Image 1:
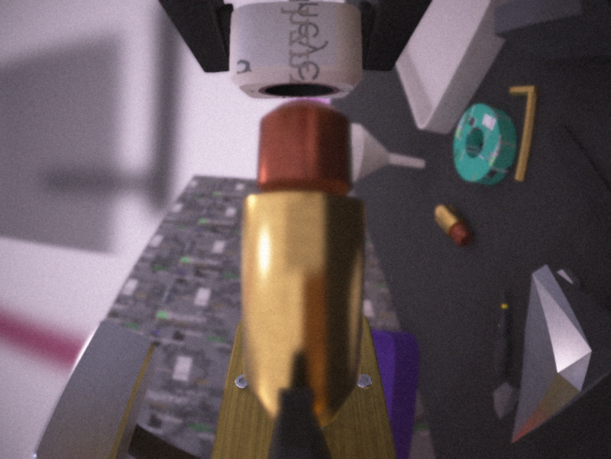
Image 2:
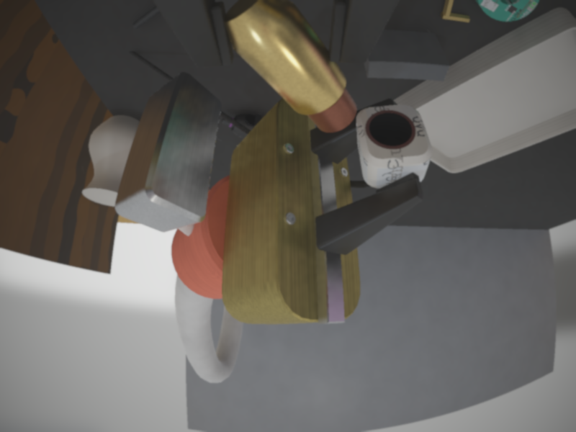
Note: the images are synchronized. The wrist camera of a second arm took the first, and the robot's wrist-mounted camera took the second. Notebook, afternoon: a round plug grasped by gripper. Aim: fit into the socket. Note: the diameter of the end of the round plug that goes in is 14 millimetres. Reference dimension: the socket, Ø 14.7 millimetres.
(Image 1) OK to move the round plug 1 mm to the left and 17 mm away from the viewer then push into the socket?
Not yet. Tilt the round plug's rear end 19° away from the viewer, pivoting on its leading end. Then make that move, and guide it straight in.
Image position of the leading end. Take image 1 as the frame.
(305, 113)
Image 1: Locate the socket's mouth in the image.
(299, 90)
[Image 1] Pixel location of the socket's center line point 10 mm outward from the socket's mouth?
(299, 136)
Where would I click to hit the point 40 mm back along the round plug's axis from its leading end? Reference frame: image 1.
(301, 376)
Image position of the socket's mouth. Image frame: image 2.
(390, 128)
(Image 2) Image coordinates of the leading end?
(338, 117)
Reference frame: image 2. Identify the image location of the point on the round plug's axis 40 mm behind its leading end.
(261, 23)
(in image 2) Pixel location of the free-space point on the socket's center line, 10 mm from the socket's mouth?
(392, 108)
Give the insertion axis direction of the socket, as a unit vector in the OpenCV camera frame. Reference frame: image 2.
[0.24, 0.38, 0.89]
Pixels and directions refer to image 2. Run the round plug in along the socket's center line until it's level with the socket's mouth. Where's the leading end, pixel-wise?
(340, 131)
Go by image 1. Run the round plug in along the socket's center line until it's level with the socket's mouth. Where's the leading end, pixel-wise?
(305, 71)
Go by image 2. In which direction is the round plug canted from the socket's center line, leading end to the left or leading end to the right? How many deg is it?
Right, 19°
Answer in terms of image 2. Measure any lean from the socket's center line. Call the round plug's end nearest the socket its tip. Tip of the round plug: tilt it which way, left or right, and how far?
19° to the left
